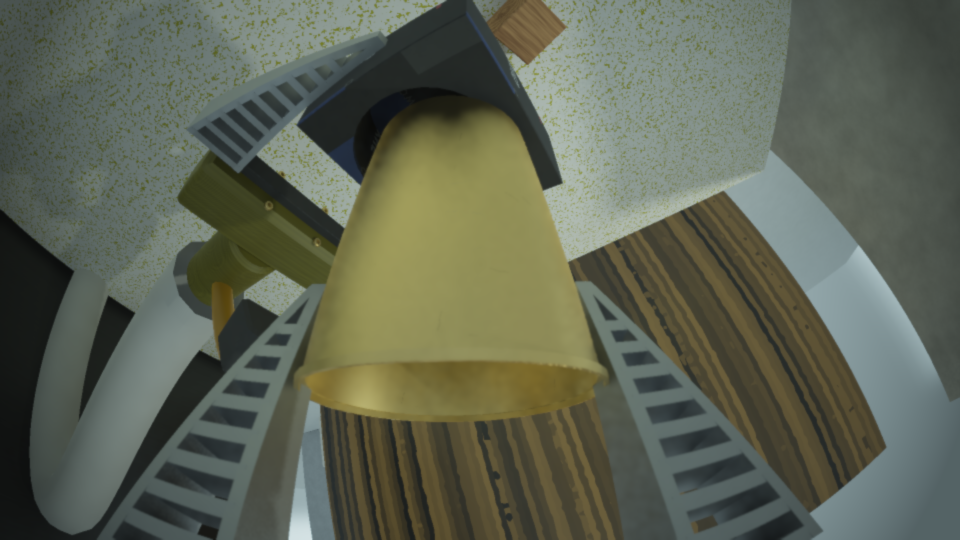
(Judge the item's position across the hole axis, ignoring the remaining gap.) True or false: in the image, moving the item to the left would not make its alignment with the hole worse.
True
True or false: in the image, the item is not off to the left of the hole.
True
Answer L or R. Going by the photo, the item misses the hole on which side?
R
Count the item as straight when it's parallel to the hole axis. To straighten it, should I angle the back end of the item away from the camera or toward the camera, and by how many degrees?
Toward the camera, 4 degrees
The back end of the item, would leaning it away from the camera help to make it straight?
No
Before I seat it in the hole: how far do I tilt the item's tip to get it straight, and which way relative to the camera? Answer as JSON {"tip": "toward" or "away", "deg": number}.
{"tip": "away", "deg": 4}
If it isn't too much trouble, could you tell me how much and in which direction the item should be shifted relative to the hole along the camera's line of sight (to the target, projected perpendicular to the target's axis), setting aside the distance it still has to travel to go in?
1.5 mm away from the camera
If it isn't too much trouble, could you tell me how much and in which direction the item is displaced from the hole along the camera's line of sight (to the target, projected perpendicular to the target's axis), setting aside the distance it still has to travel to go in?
1.5 mm toward the camera
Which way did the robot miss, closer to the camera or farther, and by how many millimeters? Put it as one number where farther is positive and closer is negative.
-1.5 mm
